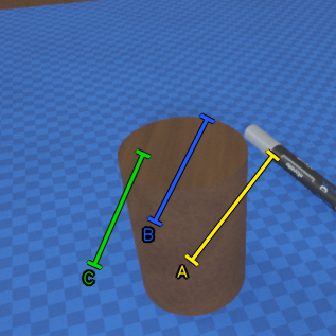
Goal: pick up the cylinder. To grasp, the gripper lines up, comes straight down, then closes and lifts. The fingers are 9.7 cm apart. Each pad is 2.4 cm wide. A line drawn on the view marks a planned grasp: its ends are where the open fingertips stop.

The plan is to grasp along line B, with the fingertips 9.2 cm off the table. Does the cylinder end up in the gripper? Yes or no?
Yes
